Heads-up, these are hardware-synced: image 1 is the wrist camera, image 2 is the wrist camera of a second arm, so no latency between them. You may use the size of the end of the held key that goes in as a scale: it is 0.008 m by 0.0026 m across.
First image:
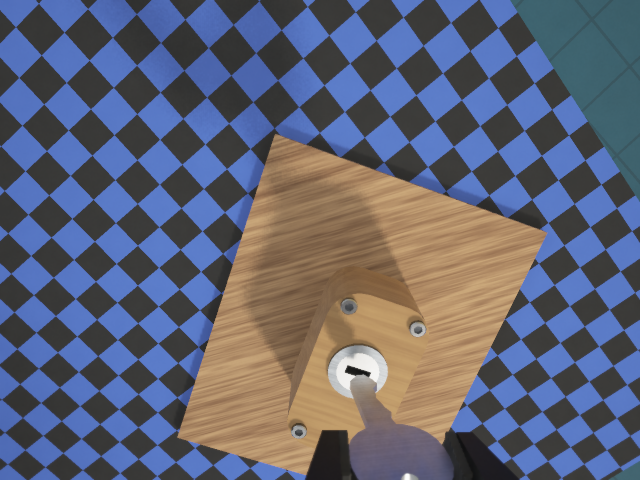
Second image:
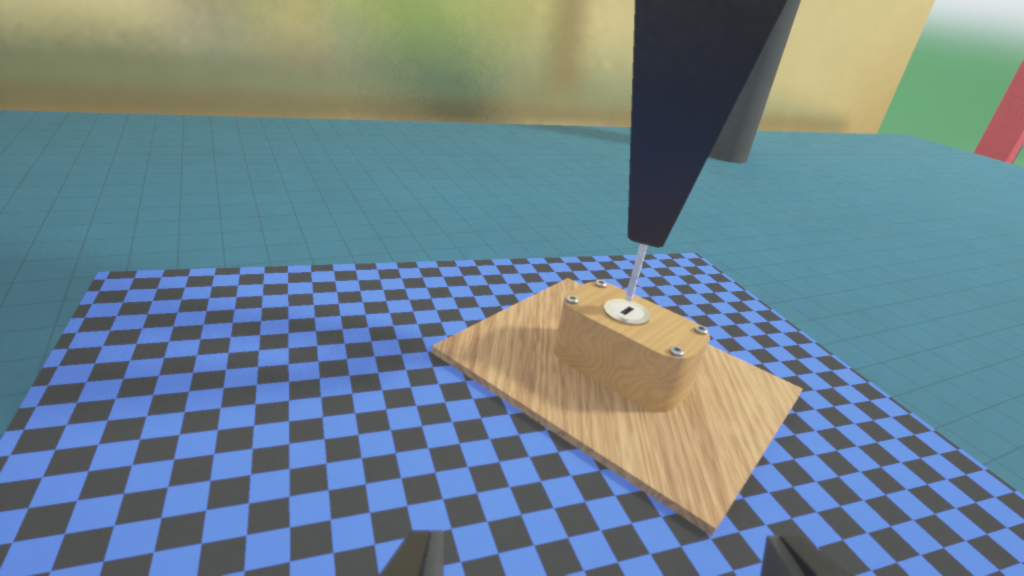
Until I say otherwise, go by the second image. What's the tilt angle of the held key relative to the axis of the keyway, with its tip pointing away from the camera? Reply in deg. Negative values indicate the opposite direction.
-10
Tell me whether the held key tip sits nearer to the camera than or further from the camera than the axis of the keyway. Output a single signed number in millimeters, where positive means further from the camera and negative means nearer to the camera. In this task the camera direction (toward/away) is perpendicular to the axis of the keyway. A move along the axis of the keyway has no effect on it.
0.3
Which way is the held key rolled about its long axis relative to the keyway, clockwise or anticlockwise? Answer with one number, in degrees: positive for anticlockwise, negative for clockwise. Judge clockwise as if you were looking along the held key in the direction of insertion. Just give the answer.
18
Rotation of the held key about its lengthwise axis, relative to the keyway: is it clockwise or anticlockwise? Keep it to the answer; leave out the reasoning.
anticlockwise
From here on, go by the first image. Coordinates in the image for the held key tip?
(359, 378)
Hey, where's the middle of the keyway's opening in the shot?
(357, 372)
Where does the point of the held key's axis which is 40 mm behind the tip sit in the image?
(403, 473)
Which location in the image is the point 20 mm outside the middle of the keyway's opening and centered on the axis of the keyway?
(363, 410)
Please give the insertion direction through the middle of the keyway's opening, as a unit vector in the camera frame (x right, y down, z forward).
[0.00, -0.26, 0.97]
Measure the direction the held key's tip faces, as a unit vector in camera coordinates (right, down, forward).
[-0.18, -0.26, 0.95]
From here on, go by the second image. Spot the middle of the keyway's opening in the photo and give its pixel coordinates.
(627, 310)
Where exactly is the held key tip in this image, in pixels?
(628, 300)
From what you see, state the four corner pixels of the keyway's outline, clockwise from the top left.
(619, 312), (628, 306), (635, 309), (625, 315)
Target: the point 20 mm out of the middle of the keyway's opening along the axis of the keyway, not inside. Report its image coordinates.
(638, 268)
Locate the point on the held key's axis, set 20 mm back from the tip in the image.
(641, 254)
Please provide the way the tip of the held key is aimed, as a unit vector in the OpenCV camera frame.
[-0.19, 0.92, 0.33]
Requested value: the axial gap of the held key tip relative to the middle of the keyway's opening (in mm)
4.7 mm
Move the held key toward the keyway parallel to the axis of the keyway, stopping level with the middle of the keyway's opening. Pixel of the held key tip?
(625, 310)
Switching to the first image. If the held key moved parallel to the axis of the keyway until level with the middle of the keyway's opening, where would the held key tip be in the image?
(358, 370)
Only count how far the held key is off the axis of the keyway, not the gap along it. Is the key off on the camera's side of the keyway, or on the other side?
the camera's side
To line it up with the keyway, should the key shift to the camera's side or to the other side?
the other side
